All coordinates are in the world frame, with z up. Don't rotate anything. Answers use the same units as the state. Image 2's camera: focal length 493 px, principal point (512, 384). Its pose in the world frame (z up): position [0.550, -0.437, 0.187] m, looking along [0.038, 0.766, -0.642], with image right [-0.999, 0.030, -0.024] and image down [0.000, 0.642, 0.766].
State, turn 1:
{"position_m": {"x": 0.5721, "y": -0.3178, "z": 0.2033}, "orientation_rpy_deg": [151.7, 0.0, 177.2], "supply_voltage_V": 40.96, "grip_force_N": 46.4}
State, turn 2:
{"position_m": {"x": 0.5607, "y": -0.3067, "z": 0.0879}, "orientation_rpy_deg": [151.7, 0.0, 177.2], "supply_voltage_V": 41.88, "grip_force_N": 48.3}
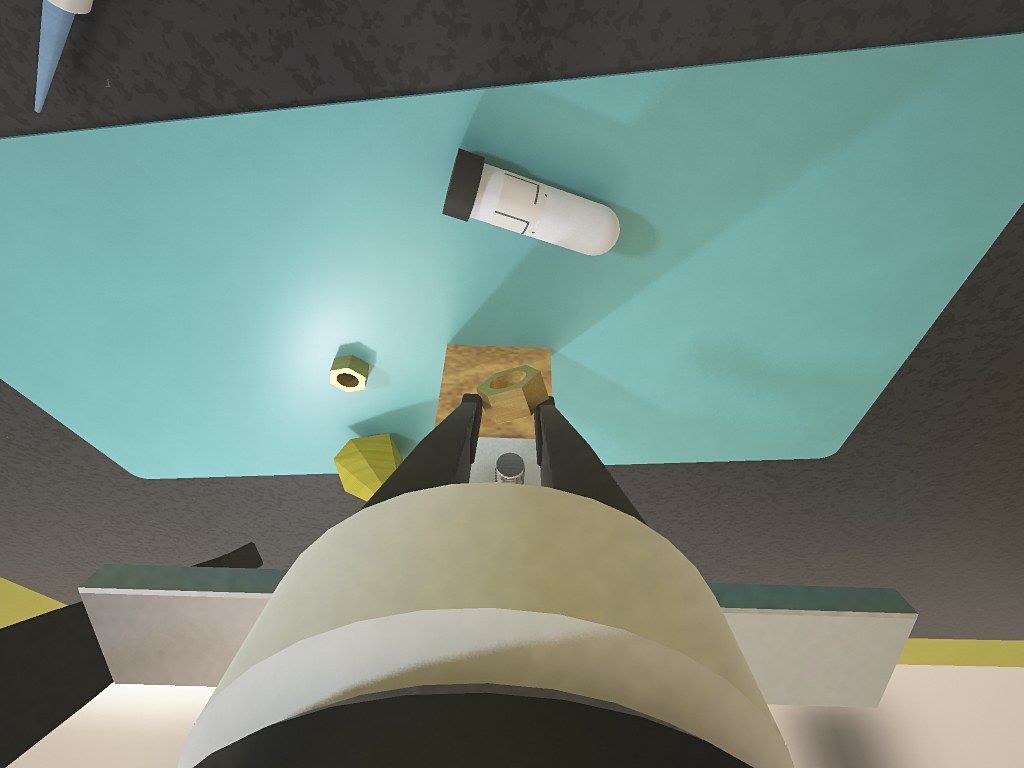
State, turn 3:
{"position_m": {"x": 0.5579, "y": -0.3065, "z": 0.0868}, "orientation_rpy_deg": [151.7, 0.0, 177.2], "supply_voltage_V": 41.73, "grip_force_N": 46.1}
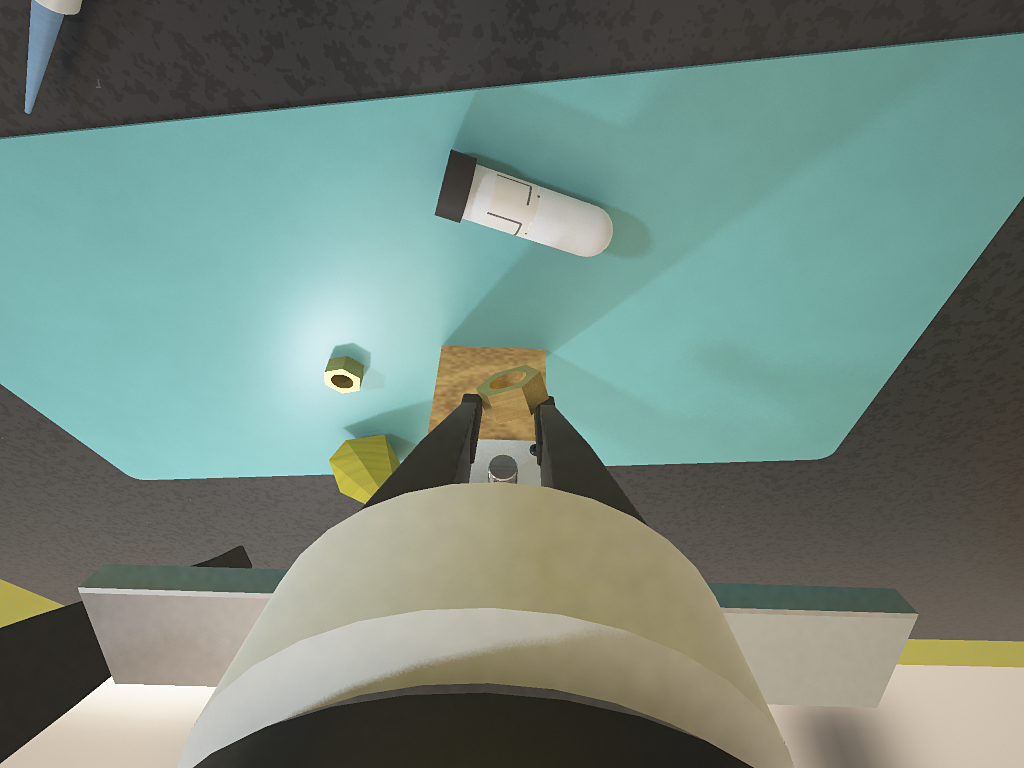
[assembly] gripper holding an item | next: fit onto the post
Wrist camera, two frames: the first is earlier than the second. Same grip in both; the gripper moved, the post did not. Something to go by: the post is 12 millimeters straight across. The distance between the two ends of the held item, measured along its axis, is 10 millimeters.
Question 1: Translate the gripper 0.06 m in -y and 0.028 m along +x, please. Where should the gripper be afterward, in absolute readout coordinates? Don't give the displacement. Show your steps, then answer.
Now at {"x": 0.5579, "y": -0.3065, "z": 0.0868}
Move by {"x": 0.0280, "y": -0.0600, "z": 0.0000}
x: 0.5579 + 0.0280 = 0.5859
y: -0.3065 - 0.0600 = -0.3665
z: 0.0868 + 0.0000 = 0.0868
So: {"x": 0.5859, "y": -0.3665, "z": 0.0868}
